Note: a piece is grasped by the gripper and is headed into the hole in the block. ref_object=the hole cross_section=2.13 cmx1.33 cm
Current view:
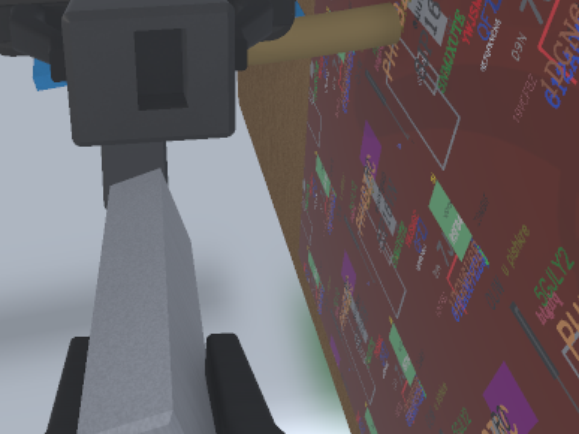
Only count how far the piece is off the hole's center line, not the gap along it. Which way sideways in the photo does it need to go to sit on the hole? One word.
right

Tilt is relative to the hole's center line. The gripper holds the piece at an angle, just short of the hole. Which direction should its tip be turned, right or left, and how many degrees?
Left, 3 degrees

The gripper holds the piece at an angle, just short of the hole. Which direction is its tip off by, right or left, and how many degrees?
Right, 3 degrees

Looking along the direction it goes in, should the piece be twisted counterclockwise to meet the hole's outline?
No.

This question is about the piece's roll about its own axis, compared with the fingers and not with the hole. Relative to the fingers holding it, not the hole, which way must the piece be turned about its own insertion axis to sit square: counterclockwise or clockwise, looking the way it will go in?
Clockwise

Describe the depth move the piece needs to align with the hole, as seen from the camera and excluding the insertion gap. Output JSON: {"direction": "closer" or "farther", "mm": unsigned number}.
{"direction": "closer", "mm": 28.7}
